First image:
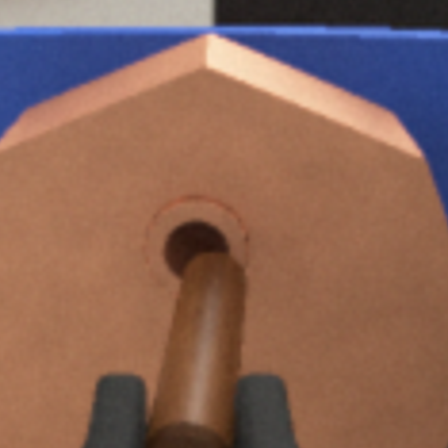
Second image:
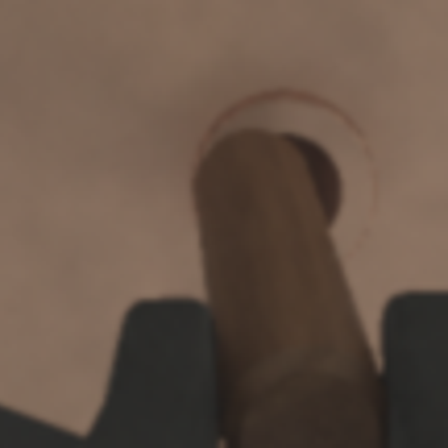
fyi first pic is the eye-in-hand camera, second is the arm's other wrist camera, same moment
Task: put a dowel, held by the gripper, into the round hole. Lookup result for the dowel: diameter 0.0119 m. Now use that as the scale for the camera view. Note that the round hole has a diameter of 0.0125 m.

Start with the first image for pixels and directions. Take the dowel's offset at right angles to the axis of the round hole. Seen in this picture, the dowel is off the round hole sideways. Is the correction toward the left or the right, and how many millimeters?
Toward the left, 3.7 mm
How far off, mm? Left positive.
-3.7 mm
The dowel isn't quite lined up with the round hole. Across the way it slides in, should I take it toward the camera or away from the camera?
toward
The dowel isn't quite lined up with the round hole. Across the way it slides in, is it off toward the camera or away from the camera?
away
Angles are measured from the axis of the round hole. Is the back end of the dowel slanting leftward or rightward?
It slants leftward.
